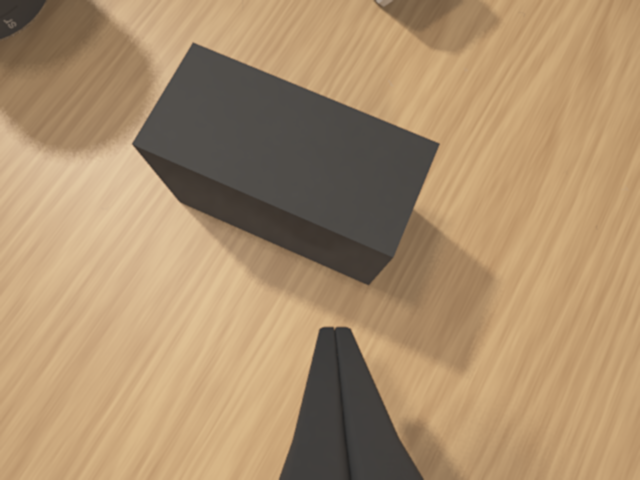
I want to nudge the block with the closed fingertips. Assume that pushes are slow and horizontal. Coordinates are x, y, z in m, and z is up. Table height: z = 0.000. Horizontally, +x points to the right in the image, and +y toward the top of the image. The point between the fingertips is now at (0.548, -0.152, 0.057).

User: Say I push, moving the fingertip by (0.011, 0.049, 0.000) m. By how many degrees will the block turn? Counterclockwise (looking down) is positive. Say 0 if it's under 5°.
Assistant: 17
